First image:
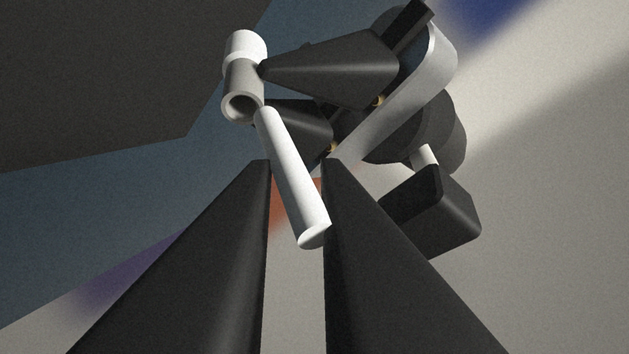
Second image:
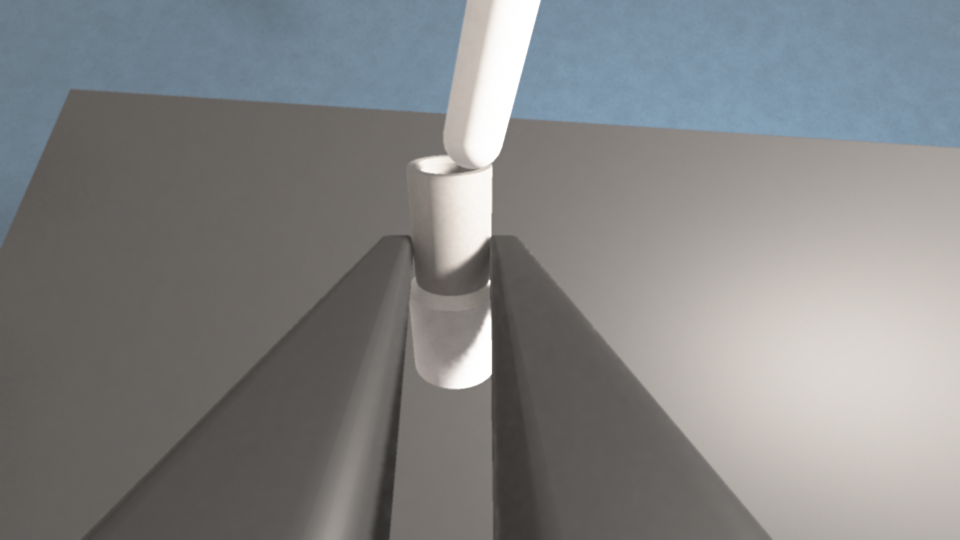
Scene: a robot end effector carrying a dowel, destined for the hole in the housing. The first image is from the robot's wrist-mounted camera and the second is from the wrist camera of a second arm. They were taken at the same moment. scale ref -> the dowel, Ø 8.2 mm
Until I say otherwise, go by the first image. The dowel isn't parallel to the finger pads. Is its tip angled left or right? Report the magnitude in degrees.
19 deg left

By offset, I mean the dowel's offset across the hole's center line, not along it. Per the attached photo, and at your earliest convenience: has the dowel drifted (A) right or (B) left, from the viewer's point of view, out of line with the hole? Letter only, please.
A

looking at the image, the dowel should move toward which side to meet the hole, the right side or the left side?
the left side

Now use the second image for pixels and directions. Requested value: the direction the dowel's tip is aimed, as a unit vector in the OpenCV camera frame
[-0.23, 0.81, 0.55]

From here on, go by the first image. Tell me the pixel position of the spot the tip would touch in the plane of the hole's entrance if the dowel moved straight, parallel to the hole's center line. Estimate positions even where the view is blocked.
(263, 110)

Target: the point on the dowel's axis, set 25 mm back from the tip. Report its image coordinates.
(283, 159)

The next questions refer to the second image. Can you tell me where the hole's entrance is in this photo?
(449, 164)

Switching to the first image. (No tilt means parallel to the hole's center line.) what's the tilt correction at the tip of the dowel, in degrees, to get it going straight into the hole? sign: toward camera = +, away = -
+9°

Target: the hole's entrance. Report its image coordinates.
(242, 108)

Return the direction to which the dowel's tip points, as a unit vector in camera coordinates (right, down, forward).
[-0.34, -0.65, 0.68]

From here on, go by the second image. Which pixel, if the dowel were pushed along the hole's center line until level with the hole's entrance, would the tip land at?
(466, 175)

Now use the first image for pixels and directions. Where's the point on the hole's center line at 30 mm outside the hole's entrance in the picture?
(237, 181)

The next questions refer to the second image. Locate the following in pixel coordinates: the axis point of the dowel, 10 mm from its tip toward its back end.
(482, 93)

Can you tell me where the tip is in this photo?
(466, 165)

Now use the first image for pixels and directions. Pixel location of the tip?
(264, 112)

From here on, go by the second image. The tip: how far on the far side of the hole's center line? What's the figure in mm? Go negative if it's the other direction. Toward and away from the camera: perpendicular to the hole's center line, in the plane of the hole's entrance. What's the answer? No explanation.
-6.2
